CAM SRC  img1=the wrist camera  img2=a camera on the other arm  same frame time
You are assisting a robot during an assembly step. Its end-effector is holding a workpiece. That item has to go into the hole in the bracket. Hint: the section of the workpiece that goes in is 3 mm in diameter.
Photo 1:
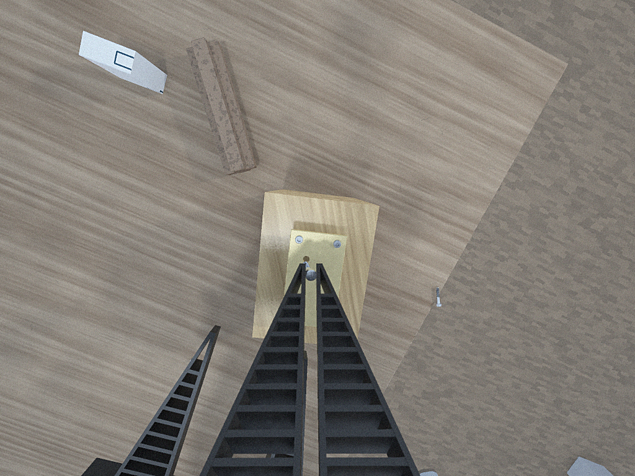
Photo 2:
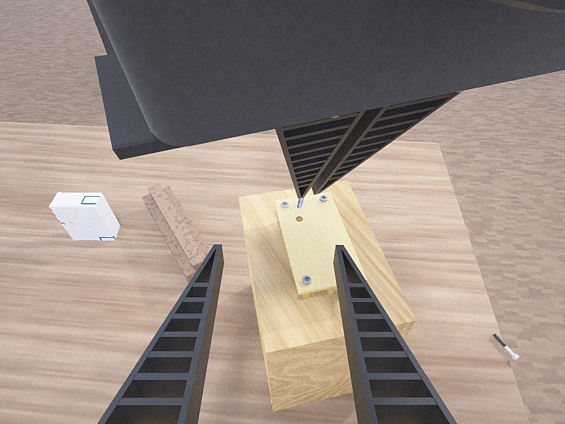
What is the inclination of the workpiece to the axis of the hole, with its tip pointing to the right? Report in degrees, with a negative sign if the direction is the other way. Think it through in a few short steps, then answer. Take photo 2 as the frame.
Tip at [299, 206]
10 mm back along its center line: [302, 192]
If it were straight, that would be at [299, 193]
The difference has a component of 3.1 px to the right
At about 1.96 px/mm, that's 3.1 / 1.96 = 1.6 mm
Its tail end leans asin(1.6 / 10) = 9° that way, so its tip points to the left
=> -9
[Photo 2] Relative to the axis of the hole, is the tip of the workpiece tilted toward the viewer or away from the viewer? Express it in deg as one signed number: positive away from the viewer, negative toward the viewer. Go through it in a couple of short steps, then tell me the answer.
If it were straight, the workpiece would be seen about 43° from end-on
It's seen about 47° from end-on
Its tail end leans 47 - 43 = 4° away from the viewer, so its tip points toward the viewer
=> -4
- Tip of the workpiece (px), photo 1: [305, 263]
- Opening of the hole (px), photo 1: [306, 259]
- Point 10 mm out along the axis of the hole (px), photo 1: [305, 263]
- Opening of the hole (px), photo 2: [299, 218]
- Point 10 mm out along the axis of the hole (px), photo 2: [299, 206]
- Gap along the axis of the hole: 10.2 mm
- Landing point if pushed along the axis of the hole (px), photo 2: [298, 219]
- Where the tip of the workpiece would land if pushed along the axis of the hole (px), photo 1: [305, 259]
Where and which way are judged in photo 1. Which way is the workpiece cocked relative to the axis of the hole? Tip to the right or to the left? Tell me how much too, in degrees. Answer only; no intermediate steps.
Left, 10 degrees
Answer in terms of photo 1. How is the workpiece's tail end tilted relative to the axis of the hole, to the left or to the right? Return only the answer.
Right
